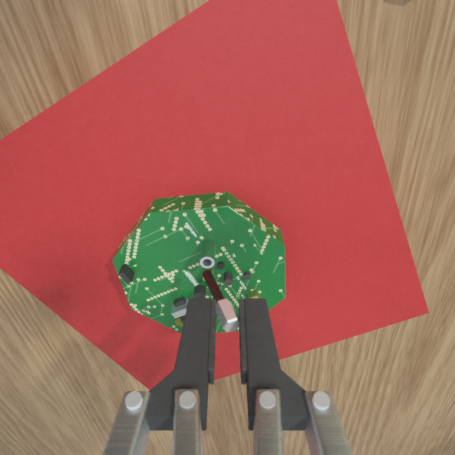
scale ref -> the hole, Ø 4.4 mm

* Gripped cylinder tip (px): (206, 273)
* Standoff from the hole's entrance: 10.6 mm
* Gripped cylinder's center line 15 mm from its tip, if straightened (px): (204, 299)
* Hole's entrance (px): (207, 262)
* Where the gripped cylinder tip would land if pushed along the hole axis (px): (207, 257)
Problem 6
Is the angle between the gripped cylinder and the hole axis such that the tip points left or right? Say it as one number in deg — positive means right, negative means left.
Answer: -22
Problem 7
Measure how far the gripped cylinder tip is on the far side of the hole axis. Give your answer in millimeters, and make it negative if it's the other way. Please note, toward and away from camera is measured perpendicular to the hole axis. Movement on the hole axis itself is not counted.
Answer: -2.9
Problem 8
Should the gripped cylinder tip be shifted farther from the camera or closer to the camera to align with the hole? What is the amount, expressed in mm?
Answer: 2.9 mm farther
